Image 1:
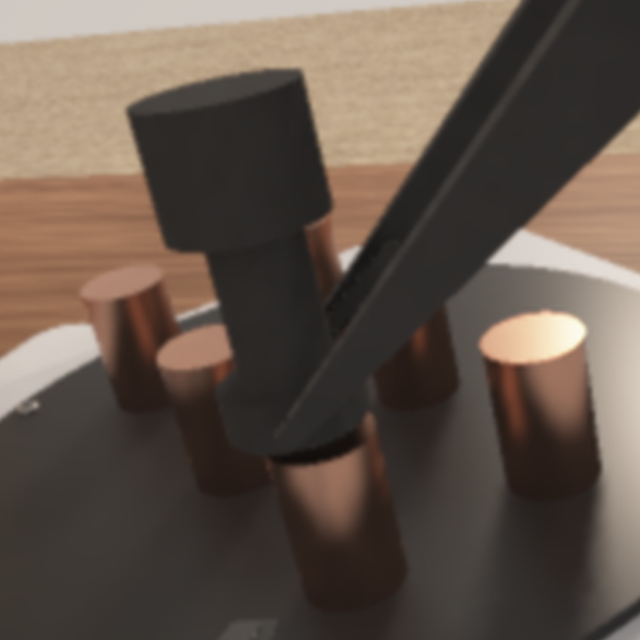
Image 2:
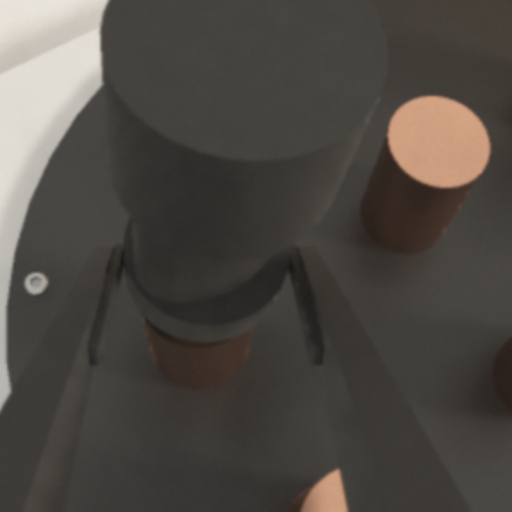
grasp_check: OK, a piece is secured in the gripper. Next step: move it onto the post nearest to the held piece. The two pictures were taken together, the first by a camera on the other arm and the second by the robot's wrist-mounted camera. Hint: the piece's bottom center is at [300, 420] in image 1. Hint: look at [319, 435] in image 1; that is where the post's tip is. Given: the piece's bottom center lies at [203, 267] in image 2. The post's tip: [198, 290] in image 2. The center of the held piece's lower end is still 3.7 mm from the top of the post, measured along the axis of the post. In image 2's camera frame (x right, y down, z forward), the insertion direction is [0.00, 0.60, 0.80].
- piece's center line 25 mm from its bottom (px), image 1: [272, 311]
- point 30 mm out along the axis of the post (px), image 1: [287, 308]
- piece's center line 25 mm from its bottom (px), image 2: [214, 211]
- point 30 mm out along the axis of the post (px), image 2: [196, 228]
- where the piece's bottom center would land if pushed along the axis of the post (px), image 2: [203, 274]
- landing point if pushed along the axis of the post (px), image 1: [304, 434]
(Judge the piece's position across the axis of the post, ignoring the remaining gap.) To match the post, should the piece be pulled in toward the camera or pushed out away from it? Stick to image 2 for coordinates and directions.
Pulled in
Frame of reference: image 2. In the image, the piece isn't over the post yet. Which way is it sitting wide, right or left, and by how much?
Right, 1.2 mm
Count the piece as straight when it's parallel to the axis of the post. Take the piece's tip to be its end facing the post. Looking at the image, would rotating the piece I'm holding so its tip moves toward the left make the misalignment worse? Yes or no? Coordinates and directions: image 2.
Yes
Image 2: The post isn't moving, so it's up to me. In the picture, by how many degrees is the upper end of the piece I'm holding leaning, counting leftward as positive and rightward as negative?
-4°
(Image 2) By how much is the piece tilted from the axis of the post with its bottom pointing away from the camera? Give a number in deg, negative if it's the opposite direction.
-1
